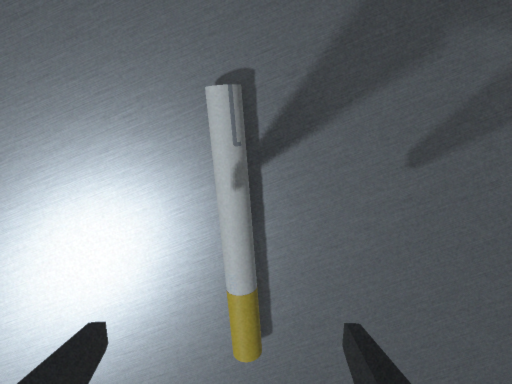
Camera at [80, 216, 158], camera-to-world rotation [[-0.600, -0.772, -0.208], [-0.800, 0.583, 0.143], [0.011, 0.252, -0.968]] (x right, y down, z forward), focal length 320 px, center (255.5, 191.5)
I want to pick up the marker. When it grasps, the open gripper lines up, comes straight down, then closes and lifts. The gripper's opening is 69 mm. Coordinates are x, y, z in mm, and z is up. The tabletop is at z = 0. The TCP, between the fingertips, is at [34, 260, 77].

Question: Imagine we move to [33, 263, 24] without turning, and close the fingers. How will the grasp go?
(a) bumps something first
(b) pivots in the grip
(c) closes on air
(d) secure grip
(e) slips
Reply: c

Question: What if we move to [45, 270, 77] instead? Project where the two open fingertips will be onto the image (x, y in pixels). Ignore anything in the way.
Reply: [56, 325] and [295, 326]

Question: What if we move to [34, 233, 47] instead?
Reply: [197, 238] and [382, 240]
